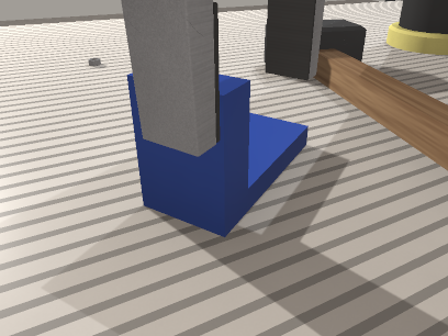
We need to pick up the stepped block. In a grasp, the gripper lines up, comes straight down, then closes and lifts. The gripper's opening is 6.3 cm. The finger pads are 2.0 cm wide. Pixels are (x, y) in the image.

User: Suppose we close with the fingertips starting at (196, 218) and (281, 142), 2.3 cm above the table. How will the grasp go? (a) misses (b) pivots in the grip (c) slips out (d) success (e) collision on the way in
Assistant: d
